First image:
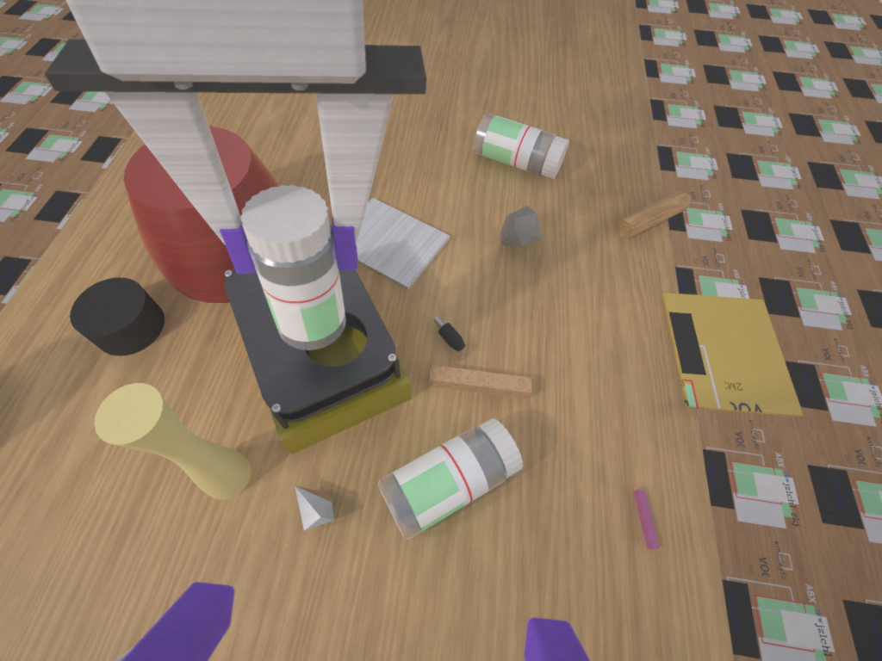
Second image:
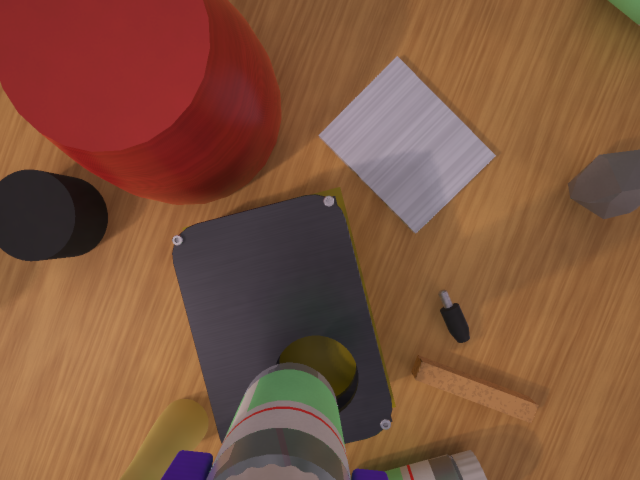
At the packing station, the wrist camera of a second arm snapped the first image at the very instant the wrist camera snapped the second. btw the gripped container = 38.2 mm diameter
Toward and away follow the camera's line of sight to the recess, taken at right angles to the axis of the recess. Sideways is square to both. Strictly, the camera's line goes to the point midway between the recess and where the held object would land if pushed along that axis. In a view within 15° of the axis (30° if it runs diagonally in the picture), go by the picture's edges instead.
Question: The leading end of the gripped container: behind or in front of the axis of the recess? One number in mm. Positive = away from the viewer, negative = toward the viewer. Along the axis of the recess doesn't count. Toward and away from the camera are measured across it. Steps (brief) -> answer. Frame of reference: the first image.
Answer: The first image: leading end at (312, 323), recess at (335, 338)
The second image: leading end at (289, 408), recess at (316, 377)
Let g be the gap along the axis, d the offset away from the first image's camera, and s the offset to the right in the first image
s ≈ -9.7 mm
In the first image it looks 11.9 mm out along the axis: 0.51 g + 0.86 d + 0.03 s = 11.9
In the second image it looks 13.0 mm out along the axis: 0.38 g - 0.88 d - 0.28 s = 13.0
Solving: g = 25.2 mm, d = -0.8 mm
Answer: -0.8
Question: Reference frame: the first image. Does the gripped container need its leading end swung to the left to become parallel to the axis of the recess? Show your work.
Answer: Leading end at (312, 323)
50 mm back along its center line: (297, 265)
If it were straight, that would be at (291, 270)
The difference has a component of 7.9 px to the right
At about 2.11 px/mm, that's 7.9 / 2.11 = 3.7 mm
Its tail end leans asin(3.7 / 50) = 4° that way, so its leading end points to the left
Answer: no
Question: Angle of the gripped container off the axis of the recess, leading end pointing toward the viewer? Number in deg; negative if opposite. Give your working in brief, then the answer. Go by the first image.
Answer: Leading end at (312, 323)
50 mm back along its center line: (297, 265)
If it were straight, that would be at (291, 270)
The difference has a component of 3.9 px away from the viewer
At about 1.61 px/mm, that's 3.9 / 1.61 = 2.4 mm
Its tail end leans asin(2.4 / 50) = 3° that way, so its leading end points toward the viewer
Answer: 3
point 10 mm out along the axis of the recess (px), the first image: (332, 330)
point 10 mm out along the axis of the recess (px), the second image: (315, 386)
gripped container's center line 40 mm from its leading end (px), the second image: (283, 465)
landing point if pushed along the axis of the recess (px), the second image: (296, 382)
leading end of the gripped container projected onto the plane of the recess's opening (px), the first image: (320, 344)
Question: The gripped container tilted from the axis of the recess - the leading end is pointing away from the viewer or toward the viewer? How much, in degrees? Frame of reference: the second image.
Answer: away, 4 degrees
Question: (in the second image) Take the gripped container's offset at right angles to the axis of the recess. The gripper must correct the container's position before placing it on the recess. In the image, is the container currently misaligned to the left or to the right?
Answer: To the left
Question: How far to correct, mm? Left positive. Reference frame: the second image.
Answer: -8.8 mm
